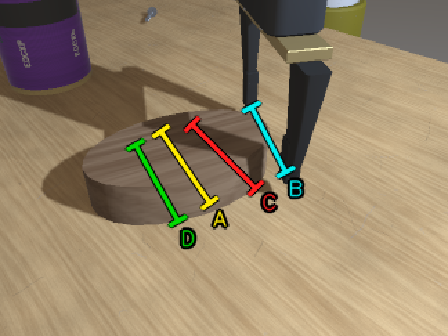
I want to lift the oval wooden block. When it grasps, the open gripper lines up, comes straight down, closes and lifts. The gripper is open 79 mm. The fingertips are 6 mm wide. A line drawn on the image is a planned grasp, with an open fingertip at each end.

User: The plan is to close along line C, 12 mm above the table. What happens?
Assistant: It's held firmly, and lifts cleanly.
